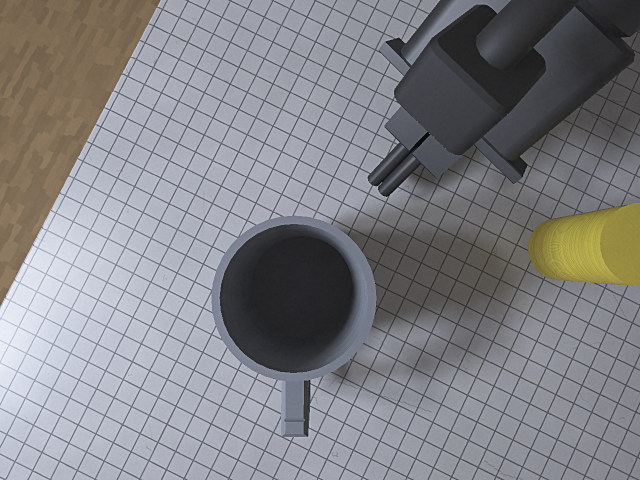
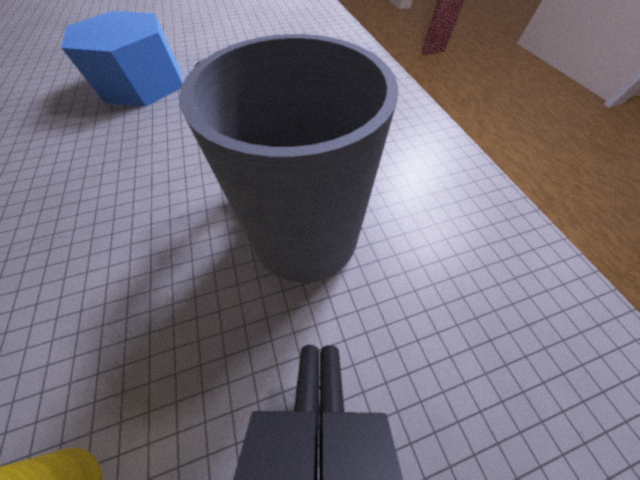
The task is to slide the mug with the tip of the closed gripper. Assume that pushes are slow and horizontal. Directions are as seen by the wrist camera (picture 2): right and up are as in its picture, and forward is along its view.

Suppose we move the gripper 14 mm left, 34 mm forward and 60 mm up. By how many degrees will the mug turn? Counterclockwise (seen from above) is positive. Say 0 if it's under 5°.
0

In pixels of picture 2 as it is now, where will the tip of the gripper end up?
[296, 232]

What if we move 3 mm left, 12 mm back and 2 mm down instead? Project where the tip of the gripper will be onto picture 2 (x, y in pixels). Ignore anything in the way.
[310, 385]

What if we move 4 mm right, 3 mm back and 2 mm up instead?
[328, 363]

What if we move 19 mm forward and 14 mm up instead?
[319, 319]

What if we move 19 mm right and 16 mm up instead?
[362, 328]

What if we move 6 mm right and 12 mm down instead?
[332, 392]
